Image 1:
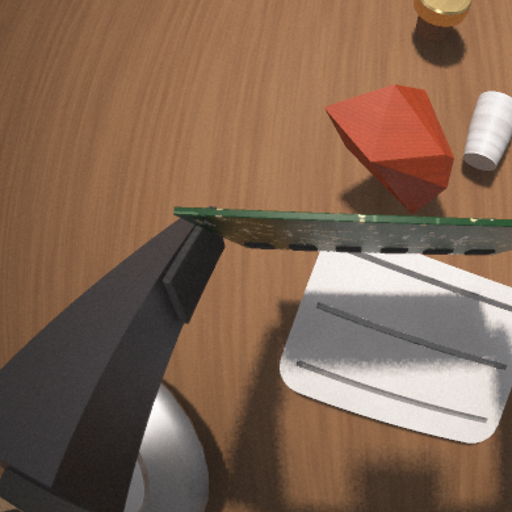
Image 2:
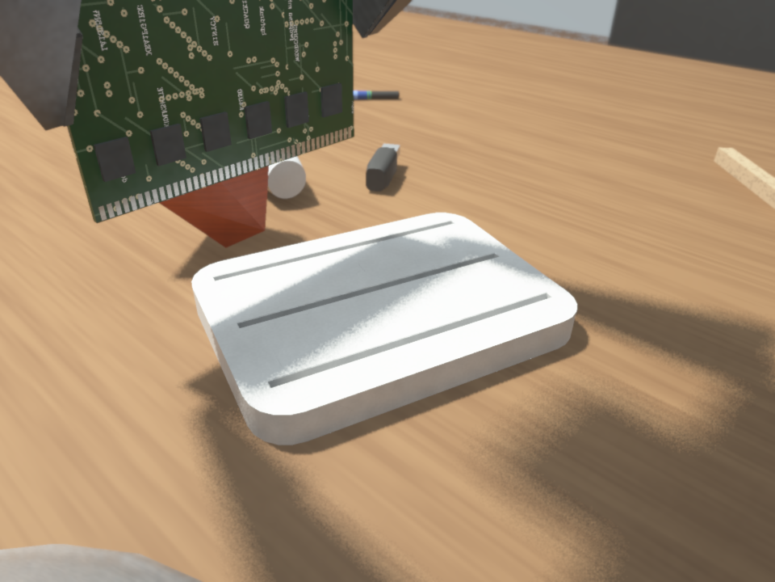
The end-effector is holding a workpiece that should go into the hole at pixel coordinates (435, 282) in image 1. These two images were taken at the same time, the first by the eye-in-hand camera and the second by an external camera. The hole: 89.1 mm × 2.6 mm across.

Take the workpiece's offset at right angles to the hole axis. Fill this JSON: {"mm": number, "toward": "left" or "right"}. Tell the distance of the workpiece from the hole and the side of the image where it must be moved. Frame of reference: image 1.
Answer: {"mm": 29.5, "toward": "right"}
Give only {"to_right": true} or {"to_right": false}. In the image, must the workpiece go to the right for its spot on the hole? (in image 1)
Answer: {"to_right": true}
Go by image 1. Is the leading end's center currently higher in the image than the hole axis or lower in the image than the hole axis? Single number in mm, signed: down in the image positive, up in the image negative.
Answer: -10.0
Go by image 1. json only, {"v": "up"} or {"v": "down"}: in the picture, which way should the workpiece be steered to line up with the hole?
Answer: {"v": "down"}
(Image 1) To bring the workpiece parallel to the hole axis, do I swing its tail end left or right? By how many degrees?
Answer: 0°
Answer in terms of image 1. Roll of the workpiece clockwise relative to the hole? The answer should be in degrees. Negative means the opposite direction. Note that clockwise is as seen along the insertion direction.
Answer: -19
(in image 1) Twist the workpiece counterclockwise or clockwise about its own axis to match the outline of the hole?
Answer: Clockwise
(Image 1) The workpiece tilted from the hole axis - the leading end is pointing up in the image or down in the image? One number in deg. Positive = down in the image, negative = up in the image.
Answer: 0
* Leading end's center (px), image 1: (372, 250)
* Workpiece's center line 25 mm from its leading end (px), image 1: (376, 242)
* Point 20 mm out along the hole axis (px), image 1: (446, 281)
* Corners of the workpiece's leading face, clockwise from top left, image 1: (253, 244), (487, 250), (487, 255), (253, 248)
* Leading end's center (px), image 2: (244, 173)
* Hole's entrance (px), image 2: (344, 247)
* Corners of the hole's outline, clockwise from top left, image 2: (216, 275), (448, 220), (452, 223), (218, 279)
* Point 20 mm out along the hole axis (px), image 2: (342, 193)
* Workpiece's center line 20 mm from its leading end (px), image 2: (235, 103)
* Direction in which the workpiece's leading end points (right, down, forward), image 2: [-0.02, 0.83, 0.56]
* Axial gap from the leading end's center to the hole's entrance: 32.8 mm
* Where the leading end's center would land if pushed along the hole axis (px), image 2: (255, 269)
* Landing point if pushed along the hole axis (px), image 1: (368, 258)
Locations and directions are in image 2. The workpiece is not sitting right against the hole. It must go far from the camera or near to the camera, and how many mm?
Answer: Far from the camera, by 10.5 mm.
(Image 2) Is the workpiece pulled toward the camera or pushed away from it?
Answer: pulled
